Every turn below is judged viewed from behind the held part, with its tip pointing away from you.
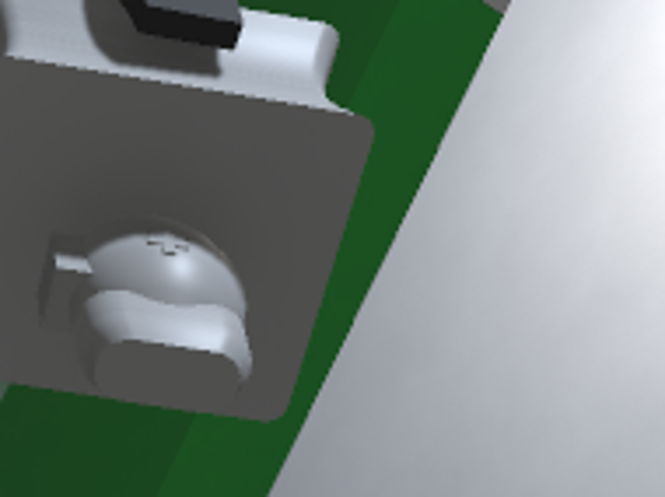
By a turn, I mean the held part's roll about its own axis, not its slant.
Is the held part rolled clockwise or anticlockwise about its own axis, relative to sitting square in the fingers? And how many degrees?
4° clockwise
